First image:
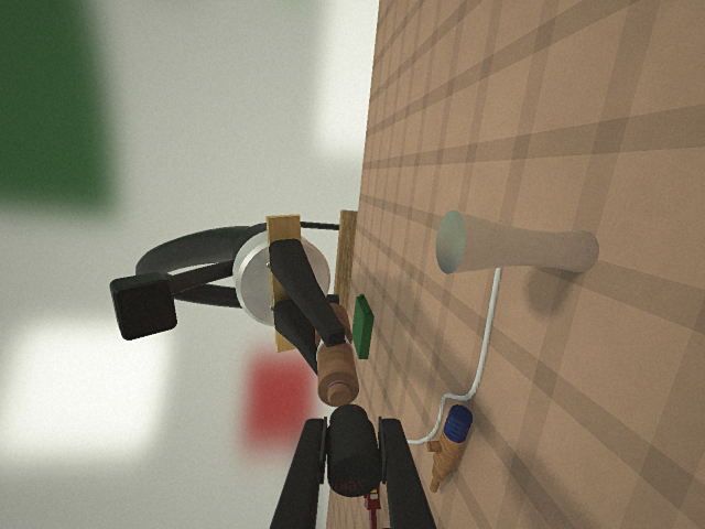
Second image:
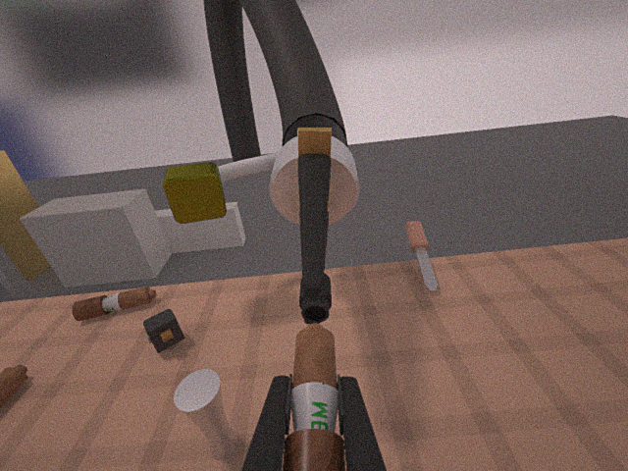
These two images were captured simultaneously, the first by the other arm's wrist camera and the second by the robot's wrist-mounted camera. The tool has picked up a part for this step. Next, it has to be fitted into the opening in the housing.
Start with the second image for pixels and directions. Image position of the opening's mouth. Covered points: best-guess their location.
(315, 314)
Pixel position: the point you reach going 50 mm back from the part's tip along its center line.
(314, 452)
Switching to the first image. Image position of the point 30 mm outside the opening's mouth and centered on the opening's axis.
(342, 370)
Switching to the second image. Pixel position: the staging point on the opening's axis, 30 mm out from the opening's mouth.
(314, 369)
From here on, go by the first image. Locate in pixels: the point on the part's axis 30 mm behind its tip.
(335, 357)
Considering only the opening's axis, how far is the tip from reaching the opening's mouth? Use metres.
0.0112 m
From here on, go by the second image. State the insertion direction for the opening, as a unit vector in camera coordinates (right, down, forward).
[0.01, -0.55, 0.83]
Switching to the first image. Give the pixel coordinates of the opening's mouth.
(348, 419)
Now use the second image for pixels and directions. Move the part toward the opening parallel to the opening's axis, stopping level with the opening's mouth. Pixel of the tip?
(315, 310)
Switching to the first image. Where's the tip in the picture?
(339, 399)
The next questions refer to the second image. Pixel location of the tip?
(315, 328)
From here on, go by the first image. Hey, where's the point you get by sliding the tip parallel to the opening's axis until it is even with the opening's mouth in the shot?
(341, 419)
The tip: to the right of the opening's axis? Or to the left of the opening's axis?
Left
